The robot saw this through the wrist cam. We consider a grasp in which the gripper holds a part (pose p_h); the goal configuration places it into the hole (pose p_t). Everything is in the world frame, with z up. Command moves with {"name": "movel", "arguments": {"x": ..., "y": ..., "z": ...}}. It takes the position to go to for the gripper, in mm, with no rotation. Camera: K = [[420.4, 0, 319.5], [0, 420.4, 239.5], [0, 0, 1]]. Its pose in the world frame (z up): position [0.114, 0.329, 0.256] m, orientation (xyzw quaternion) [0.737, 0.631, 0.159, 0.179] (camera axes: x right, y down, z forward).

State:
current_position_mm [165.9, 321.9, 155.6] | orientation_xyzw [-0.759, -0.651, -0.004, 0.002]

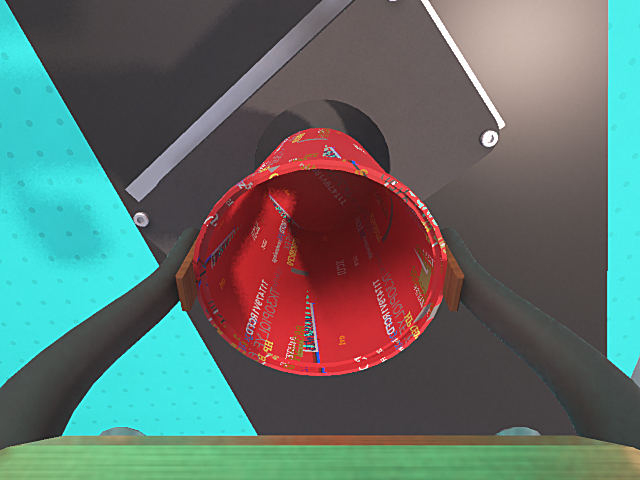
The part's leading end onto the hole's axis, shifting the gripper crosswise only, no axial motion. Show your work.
Now at [165.9, 321.9, 155.6]
Move by [-2.6, 1.4, 0.0]
x: 165.9 - 2.6 = 163.3
y: 321.9 + 1.4 = 323.3
z: 155.6 + 0.0 = 155.6
So: {"name": "movel", "arguments": {"x": 163.3, "y": 323.3, "z": 155.6}}

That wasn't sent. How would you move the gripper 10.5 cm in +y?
{"name": "movel", "arguments": {"x": 165.9, "y": 426.9, "z": 155.6}}
